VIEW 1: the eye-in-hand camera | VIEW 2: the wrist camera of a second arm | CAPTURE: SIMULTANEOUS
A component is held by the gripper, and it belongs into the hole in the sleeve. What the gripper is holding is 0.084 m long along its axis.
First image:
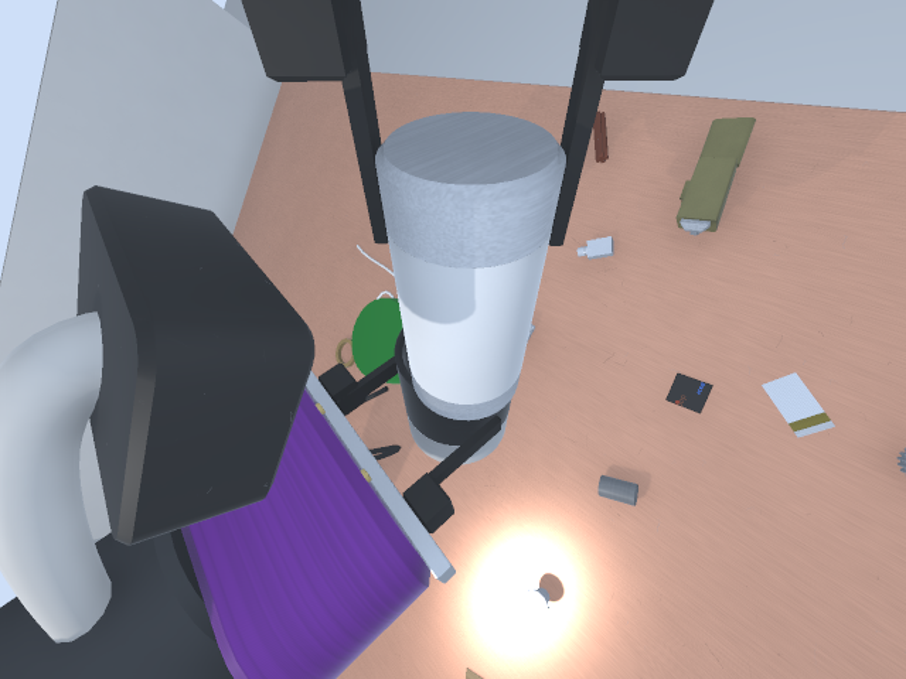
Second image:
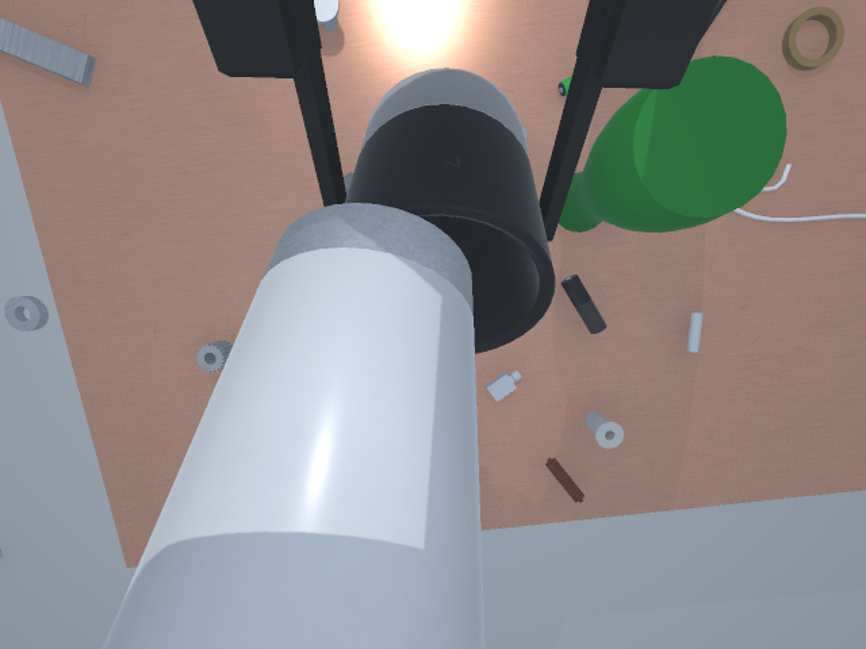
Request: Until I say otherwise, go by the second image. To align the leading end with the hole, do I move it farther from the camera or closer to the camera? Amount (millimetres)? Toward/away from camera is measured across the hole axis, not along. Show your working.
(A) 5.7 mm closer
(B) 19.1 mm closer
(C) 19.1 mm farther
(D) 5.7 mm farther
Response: The second image: leading end at (377, 278), hole at (438, 301)
The first image: leading end at (465, 375), hole at (457, 346)
Let g be the gap along the axis, d the offset away from the second image's camera, and s the offset to the right in the second image
s ≈ -13.8 mm
In the second image it looks -4.4 mm out along the axis: 0.78 g + 0.63 d + 0.07 s = -4.4
In the first image it looks 2.9 mm across the axis (right is positive): 0.83 d - 0.55 s = 2.9
Solving: g = 0.2 mm, d = -5.7 mm
=> D

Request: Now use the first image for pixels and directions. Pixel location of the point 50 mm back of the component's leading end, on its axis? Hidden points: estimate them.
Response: (467, 271)

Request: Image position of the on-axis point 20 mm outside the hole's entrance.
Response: (457, 311)

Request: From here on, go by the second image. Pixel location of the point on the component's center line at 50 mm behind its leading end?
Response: (326, 564)

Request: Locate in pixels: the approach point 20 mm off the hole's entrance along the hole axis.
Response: (435, 381)

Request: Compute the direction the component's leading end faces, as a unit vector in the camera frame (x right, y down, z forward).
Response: [0.04, -0.81, 0.58]

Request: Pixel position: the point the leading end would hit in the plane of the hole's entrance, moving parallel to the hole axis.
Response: (377, 277)

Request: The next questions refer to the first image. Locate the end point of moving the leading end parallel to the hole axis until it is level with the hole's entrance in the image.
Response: (465, 376)

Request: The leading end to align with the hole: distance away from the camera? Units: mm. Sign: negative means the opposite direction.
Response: 14.6
